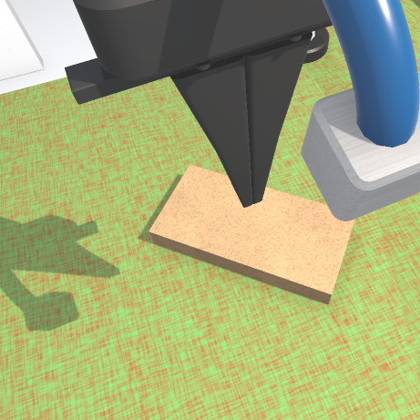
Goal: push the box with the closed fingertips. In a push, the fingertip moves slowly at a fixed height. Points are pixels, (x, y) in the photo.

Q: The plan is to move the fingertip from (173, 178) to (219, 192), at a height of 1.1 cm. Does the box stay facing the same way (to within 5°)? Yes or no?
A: No

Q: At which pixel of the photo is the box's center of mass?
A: (253, 229)
